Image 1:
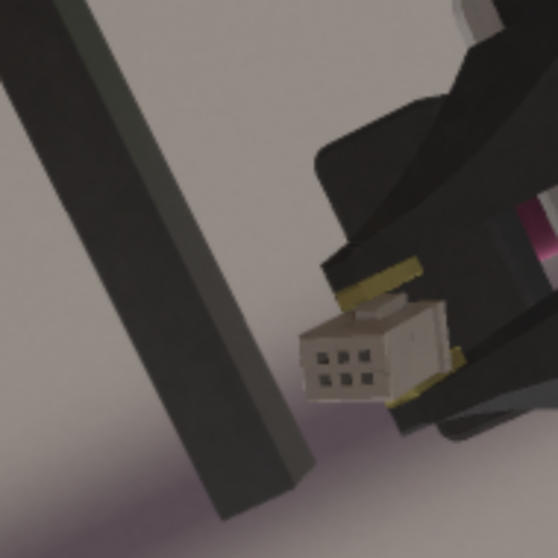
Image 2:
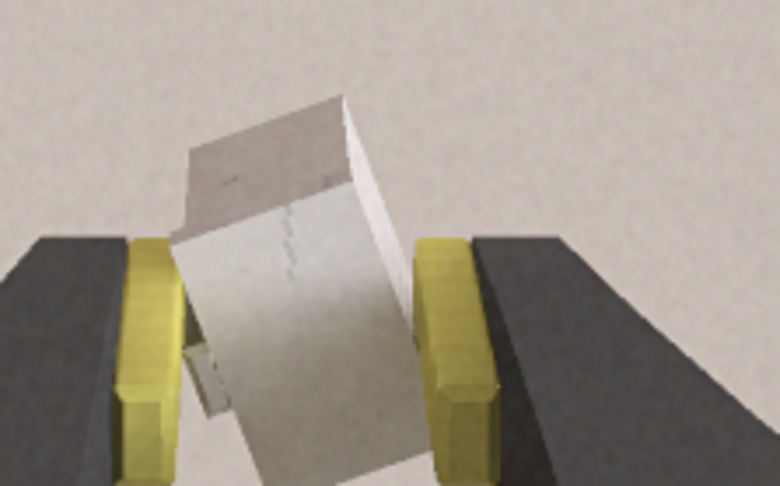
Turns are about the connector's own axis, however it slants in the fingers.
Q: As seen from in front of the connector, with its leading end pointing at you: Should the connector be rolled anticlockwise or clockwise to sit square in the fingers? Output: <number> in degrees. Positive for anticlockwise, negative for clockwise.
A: 20

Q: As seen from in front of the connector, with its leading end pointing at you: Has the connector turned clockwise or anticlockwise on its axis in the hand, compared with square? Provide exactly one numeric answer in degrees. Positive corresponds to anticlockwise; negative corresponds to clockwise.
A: -20

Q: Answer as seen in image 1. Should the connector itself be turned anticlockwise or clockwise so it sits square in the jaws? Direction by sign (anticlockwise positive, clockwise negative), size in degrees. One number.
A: 20
